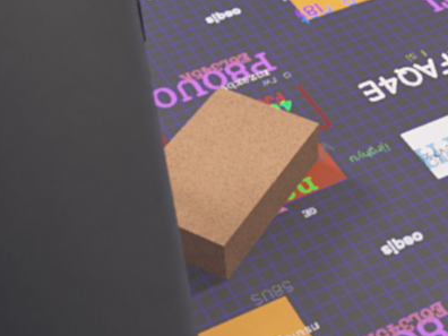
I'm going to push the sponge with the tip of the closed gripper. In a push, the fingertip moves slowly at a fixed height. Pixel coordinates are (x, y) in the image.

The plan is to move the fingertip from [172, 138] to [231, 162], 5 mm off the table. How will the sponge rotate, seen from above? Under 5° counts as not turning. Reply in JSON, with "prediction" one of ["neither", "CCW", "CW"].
{"prediction": "CW"}
